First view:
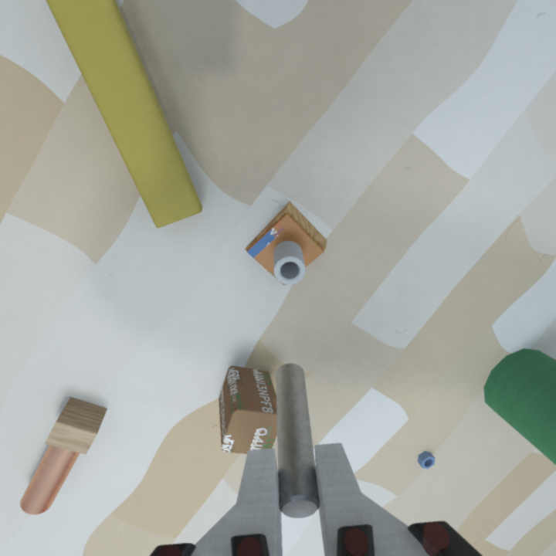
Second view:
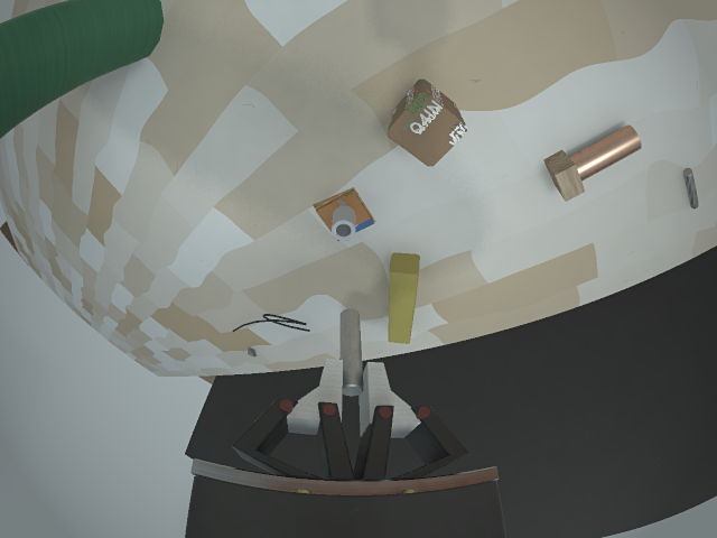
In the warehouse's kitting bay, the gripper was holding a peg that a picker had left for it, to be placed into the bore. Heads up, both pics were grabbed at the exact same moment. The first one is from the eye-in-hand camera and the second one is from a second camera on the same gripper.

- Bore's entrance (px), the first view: [289, 271]
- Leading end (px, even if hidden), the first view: [290, 372]
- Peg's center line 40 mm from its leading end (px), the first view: [298, 488]
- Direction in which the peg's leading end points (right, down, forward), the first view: [-0.04, -0.51, 0.86]
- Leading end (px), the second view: [349, 314]
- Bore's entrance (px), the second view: [343, 231]
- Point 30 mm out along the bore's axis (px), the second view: [342, 256]
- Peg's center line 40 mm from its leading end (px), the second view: [351, 381]
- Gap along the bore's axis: 78.7 mm
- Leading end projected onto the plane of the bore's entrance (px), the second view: [349, 231]
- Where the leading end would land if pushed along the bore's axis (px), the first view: [282, 271]
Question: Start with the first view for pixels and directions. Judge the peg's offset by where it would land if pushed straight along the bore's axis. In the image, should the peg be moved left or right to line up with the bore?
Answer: Right
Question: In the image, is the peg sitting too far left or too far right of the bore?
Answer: Left
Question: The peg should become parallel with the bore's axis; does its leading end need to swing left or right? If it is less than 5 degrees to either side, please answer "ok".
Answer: ok
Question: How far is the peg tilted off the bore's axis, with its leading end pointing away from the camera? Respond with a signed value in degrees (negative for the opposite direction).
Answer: -2
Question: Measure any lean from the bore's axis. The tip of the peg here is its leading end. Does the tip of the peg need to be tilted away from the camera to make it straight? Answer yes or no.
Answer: yes
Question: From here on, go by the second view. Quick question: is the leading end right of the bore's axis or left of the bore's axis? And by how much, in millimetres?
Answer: Right, 4.3 mm
